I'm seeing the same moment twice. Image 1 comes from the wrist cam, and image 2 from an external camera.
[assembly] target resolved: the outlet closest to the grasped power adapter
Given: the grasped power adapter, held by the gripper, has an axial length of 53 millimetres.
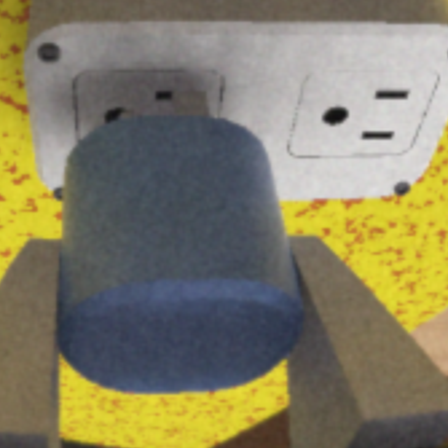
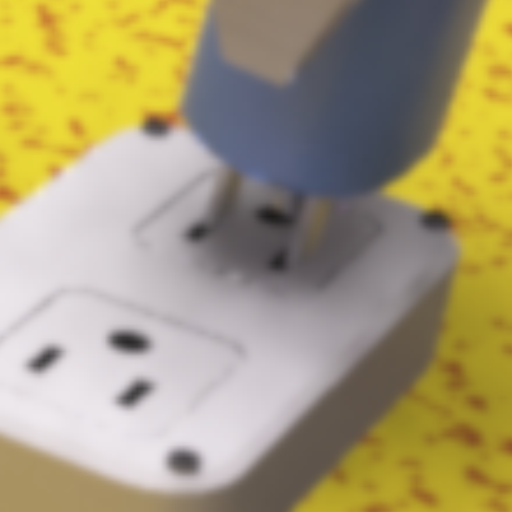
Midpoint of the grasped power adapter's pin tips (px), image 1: (160, 117)
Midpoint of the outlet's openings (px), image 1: (147, 117)
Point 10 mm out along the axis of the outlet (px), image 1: (149, 155)
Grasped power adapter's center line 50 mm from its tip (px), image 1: (181, 334)
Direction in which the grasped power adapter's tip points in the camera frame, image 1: [0.00, -0.64, 0.77]
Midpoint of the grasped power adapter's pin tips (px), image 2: (274, 226)
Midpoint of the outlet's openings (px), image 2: (257, 231)
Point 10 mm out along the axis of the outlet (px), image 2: (270, 167)
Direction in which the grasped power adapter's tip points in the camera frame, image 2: [-0.12, 0.79, 0.60]
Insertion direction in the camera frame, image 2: [-0.04, 0.84, 0.54]
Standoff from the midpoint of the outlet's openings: 2.8 mm
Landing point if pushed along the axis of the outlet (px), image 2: (270, 244)
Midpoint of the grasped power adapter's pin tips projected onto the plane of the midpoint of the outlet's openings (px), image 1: (159, 107)
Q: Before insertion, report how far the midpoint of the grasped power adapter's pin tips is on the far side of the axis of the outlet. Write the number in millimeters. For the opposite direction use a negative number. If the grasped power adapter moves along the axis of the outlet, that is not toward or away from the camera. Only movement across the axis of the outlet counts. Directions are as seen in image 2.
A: -3.2
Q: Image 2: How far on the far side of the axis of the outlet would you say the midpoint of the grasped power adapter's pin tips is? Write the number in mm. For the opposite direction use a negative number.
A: -3.2
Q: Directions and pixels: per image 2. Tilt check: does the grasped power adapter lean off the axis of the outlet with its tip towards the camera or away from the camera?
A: Away
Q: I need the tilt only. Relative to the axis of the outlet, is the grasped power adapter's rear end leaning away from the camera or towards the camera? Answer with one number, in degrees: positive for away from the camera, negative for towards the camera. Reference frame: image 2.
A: -3
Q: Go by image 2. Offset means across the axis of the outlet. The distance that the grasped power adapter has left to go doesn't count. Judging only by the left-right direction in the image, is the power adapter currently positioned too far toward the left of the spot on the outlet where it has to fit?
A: No
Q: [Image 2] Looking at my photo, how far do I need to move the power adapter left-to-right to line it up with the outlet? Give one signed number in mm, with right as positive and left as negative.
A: -2.1 mm
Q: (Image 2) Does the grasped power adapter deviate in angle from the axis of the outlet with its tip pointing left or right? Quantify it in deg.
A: Left, 5°
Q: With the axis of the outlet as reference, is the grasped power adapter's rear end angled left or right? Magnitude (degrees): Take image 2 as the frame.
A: Right, 5°
